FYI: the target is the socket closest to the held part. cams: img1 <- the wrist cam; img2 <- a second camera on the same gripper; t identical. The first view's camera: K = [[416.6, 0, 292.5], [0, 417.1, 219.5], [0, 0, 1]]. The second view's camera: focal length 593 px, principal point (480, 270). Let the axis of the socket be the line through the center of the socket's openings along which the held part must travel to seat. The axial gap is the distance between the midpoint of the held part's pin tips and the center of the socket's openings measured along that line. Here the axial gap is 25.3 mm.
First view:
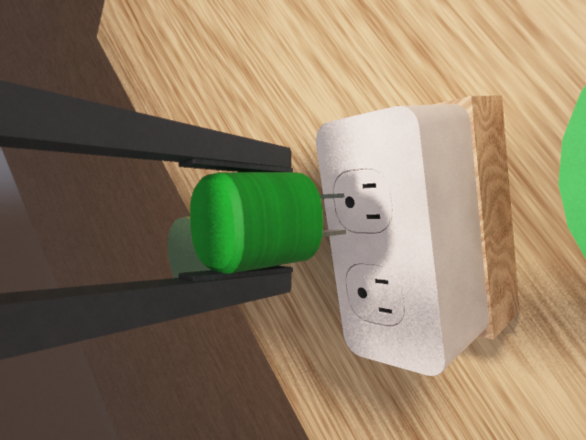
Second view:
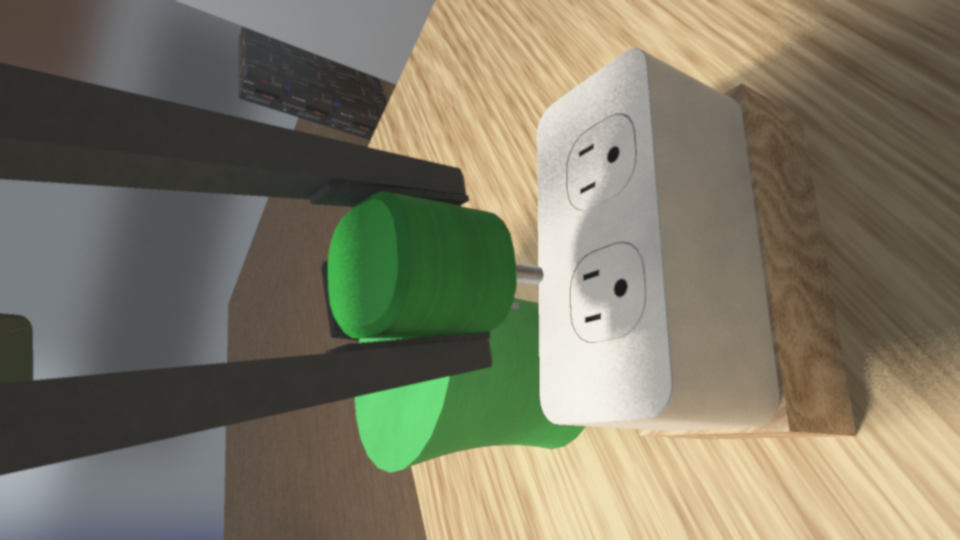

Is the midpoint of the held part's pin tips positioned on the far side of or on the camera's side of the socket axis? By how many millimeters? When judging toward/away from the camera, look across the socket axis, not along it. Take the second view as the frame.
4.3 mm to the far side
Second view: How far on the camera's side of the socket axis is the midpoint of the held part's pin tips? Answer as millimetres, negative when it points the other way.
-4.3
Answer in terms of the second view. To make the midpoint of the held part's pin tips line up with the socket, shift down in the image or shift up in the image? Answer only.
up
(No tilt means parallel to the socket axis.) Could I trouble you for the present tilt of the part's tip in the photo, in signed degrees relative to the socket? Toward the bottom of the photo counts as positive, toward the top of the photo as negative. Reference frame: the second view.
-5°
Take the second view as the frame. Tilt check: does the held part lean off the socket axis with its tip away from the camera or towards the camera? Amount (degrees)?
9 deg away
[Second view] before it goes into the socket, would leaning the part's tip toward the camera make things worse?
no
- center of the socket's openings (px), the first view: (361, 201)
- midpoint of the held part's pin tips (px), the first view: (330, 213)
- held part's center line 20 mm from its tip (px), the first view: (286, 217)
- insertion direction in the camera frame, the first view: [0.70, -0.21, 0.68]
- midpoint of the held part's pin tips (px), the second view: (522, 280)
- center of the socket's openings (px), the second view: (605, 292)
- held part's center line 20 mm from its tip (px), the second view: (462, 274)
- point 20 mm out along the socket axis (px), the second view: (549, 280)
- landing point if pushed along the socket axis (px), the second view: (593, 296)
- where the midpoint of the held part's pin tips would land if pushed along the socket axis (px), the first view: (370, 201)
